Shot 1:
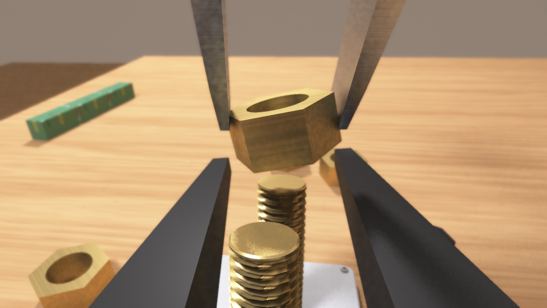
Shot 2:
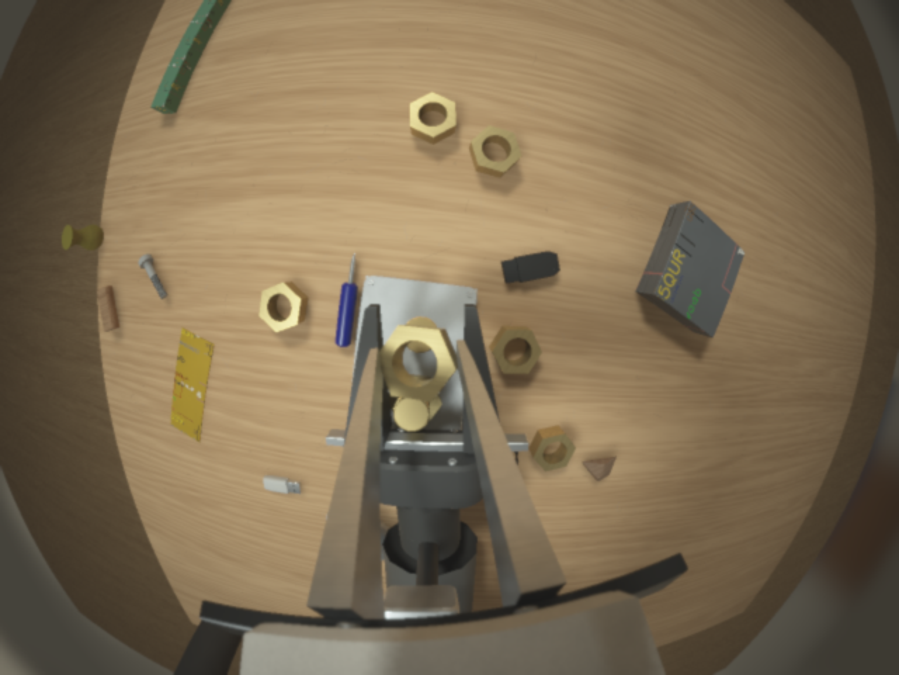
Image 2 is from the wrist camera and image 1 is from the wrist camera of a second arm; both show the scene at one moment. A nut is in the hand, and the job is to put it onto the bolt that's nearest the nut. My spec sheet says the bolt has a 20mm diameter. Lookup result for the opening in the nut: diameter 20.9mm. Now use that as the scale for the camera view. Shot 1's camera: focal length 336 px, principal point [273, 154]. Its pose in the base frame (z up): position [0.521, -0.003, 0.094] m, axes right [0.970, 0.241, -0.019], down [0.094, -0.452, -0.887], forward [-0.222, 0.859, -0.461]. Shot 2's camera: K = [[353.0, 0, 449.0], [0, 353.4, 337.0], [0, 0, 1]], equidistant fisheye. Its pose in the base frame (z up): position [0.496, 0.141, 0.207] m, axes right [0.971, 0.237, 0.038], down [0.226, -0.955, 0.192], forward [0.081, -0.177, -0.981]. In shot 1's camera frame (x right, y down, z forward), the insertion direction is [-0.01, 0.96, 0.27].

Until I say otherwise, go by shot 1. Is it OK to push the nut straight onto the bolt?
Not yet. Tilt the nut's tail end 13 deg right and 5 deg away from the camera, pivoting on its leading end. Shift the nut 0.0020 m left and 0.0121 m away from the camera. Then slide it straight on.
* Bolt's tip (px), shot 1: [281, 181]
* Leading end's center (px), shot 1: [287, 150]
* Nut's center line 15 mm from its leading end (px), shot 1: [278, 108]
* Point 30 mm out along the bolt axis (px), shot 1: [283, 105]
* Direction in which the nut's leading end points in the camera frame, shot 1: [0.22, 0.92, 0.33]
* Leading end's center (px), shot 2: [423, 359]
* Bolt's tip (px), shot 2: [420, 334]
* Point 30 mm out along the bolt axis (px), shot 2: [419, 333]
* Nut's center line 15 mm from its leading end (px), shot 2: [415, 363]
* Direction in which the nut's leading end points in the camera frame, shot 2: [0.16, -0.06, 0.99]
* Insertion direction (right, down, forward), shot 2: [-0.06, 0.01, 1.00]
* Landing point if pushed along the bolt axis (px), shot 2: [423, 357]
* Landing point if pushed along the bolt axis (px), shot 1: [286, 193]
